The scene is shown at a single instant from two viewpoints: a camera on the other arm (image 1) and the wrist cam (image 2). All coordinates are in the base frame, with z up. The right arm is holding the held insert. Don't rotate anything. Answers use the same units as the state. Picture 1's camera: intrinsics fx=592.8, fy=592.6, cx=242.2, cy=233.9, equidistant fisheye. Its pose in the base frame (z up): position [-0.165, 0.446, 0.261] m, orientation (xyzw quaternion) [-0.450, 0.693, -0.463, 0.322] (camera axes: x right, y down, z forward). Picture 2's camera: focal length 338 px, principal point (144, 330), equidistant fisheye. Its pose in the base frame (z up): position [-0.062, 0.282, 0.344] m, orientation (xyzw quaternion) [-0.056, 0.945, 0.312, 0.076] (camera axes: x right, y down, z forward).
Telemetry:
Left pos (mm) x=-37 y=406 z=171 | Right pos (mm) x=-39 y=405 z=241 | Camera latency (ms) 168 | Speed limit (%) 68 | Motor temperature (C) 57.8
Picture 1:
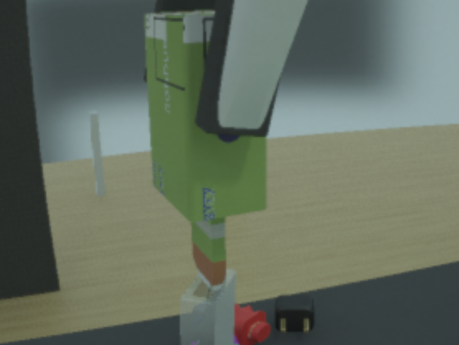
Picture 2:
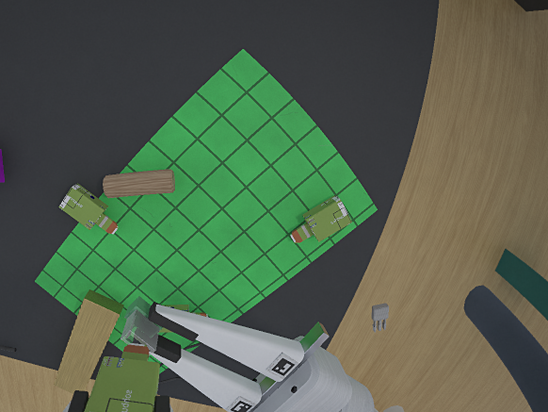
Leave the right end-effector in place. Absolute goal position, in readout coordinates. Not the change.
x=-39 y=405 z=241
